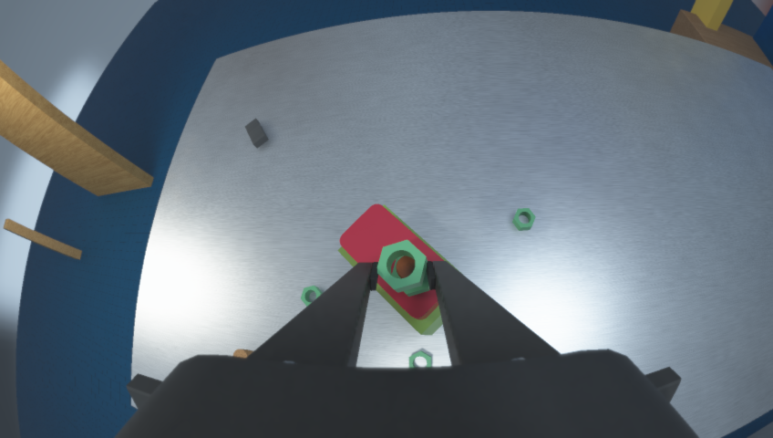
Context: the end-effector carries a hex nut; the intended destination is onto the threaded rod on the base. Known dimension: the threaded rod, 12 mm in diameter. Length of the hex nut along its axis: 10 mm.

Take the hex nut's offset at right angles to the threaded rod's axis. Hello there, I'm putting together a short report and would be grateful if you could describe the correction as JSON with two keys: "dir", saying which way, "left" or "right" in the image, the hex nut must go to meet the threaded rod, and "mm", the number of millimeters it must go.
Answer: {"dir": "right", "mm": 1.7}

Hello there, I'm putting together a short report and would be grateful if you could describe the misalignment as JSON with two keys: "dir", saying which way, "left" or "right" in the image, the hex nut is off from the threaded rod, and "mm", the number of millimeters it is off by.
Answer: {"dir": "left", "mm": 1.7}

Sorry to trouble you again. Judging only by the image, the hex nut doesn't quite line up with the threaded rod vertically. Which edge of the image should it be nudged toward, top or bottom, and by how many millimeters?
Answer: Top, 1.3 mm
